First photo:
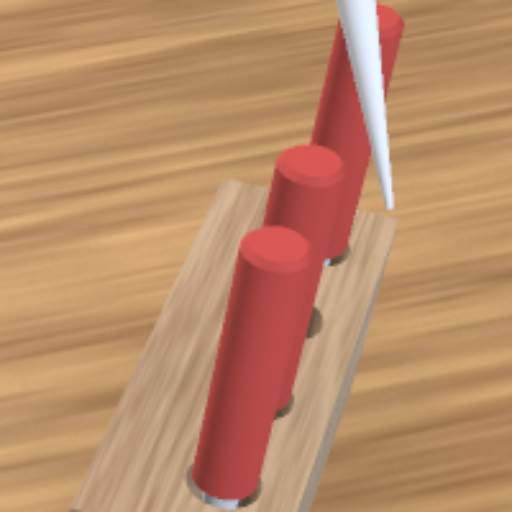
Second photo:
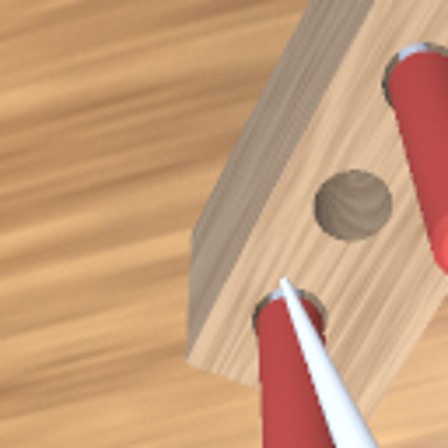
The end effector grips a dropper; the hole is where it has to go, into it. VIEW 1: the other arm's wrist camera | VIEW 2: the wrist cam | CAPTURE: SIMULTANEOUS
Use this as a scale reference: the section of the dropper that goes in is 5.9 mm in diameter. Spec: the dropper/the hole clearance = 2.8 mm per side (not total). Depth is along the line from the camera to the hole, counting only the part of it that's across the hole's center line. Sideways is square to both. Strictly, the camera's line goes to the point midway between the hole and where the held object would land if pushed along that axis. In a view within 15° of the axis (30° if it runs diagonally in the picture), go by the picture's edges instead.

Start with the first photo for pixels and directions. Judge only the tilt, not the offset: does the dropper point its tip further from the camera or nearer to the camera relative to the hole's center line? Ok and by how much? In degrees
11° nearer

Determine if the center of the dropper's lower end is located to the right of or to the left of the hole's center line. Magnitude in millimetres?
10.9 mm right

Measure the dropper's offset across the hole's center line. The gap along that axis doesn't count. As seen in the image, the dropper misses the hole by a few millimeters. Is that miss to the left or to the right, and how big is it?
To the right, 10.9 mm

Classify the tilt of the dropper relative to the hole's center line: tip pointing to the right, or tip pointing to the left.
right

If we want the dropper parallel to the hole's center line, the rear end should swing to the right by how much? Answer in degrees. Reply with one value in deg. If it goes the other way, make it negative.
+21
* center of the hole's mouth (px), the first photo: [288, 317]
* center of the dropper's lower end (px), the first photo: [389, 207]
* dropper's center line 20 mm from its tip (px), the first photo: [370, 87]
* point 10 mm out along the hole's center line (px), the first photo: [299, 270]
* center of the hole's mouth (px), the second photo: [352, 206]
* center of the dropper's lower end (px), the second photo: [284, 280]
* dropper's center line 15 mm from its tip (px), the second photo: [324, 373]
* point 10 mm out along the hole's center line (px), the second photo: [359, 240]
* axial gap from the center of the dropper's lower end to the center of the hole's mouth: 24.3 mm
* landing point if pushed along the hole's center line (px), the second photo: [277, 191]
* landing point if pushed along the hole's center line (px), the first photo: [357, 326]

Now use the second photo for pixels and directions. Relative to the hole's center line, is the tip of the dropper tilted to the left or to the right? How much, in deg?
14° left

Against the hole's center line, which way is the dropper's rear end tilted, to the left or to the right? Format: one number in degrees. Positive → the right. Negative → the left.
+14
